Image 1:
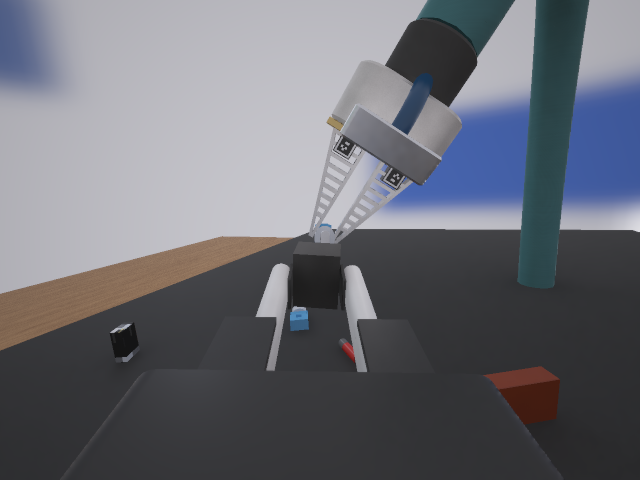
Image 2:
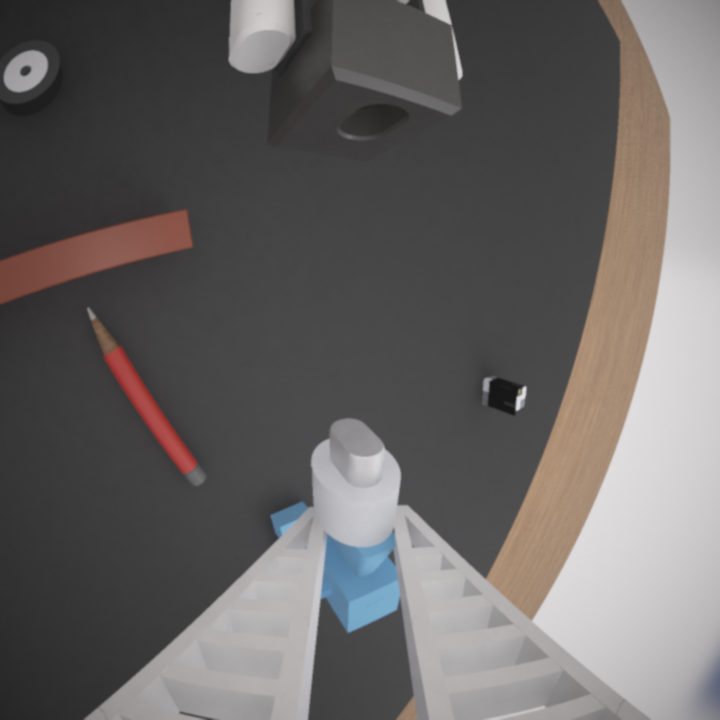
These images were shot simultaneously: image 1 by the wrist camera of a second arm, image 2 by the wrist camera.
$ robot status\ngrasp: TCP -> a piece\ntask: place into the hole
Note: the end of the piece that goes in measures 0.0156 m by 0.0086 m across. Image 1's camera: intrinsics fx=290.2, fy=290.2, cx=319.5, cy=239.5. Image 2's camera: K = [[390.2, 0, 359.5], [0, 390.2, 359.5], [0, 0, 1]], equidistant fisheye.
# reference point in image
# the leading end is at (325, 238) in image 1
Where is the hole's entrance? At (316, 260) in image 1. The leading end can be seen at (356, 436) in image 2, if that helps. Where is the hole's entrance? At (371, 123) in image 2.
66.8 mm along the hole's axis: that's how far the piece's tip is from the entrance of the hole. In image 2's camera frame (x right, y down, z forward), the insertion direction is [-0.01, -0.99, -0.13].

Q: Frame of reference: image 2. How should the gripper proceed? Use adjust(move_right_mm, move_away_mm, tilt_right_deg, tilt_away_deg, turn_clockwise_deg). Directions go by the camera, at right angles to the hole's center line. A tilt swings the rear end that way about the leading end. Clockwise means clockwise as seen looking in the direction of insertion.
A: adjust(4.0, -3.9, 3, -17, 0)

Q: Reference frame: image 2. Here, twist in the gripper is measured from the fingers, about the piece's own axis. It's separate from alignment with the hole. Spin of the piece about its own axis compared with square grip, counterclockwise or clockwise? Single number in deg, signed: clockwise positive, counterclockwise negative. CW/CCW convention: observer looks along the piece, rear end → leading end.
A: 29

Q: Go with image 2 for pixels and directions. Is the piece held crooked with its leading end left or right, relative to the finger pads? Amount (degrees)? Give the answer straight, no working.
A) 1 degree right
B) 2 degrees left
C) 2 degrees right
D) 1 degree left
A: C
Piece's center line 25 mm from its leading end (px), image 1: (323, 238)
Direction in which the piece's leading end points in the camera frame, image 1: [0.04, 0.03, -1.00]
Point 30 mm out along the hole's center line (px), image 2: (374, 261)
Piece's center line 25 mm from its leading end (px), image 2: (353, 513)
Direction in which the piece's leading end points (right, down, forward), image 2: [0.03, -0.91, -0.42]
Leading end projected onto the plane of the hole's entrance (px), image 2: (352, 131)
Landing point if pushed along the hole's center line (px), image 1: (319, 268)

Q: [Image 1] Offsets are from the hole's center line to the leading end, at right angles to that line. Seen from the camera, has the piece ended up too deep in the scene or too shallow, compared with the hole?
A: Too deep
